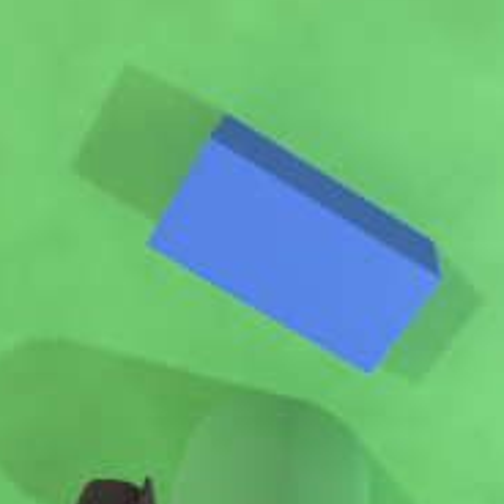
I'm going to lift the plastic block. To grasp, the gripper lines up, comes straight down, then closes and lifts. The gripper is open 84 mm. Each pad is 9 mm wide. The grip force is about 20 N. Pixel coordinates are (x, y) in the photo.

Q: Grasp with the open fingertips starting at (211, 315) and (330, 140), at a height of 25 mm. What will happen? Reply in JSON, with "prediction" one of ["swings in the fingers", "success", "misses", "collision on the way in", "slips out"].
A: {"prediction": "success"}
